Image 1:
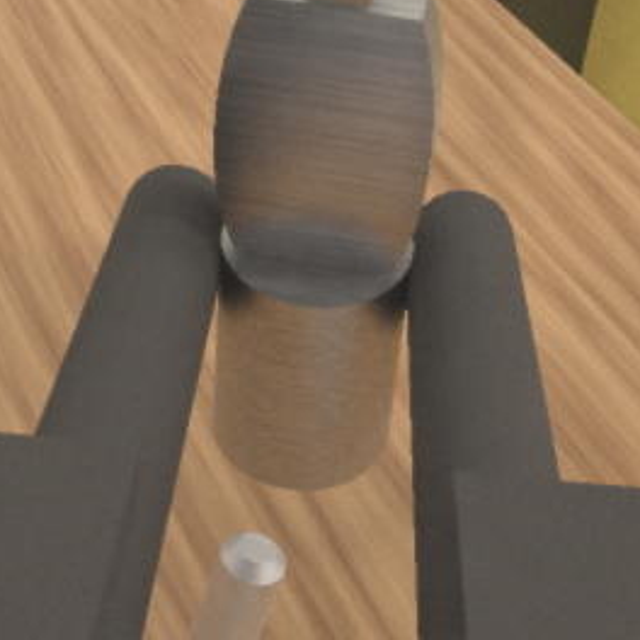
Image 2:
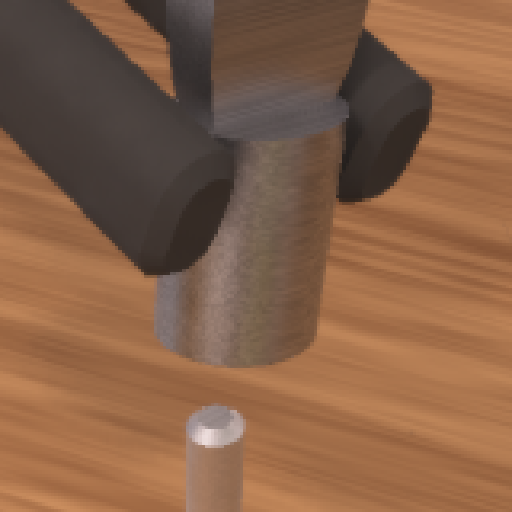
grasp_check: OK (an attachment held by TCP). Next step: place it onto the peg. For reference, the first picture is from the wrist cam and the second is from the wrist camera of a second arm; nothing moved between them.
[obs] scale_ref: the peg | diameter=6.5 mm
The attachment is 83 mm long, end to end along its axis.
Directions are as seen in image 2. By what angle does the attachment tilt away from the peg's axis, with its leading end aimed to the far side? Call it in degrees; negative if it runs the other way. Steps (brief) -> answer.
If it were straight, the attachment would be seen about 49° from end-on
It's seen about 64° from end-on
Its back end leans 64 - 49 = 15° to the far side, so its leading end points to the near side
Answer: -15
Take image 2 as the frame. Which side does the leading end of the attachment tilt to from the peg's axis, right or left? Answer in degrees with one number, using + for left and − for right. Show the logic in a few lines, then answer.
Leading end at (233, 330)
30 mm back along its center line: (266, 25)
If it were straight, that would be at (241, 63)
The difference has a component of 25.3 px right
At about 11.52 px/mm, that's 25.3 / 11.52 = 2.2 mm
Its back end leans asin(2.2 / 30) = 4° that way, so its leading end points left
Answer: 4
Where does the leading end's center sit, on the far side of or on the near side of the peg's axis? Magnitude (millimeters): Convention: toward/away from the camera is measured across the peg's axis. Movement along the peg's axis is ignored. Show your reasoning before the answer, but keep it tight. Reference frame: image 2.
Image 2: leading end at (233, 330), peg at (215, 417)
Image 1: leading end at (301, 422), peg at (257, 548)
Let g be the gap along the axis, d the offset away from image 2's camera, and s the offset to the right in image 2
s ≈ 1.7 mm
In image 2 it looks 8.8 mm out along the axis: 0.72 g + 0.69 d = 8.8
In image 1 it looks 11.8 mm out along the axis: 0.73 g - 0.58 d + 0.36 s = 11.8
Solving: g = 13.9 mm, d = -1.8 mm
Answer: near side, 1.8 mm
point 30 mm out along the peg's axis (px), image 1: (352, 303)
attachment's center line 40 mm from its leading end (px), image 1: (332, 79)
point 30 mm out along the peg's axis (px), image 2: (219, 186)
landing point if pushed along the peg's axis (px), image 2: (231, 428)
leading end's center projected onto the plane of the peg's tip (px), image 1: (259, 529)
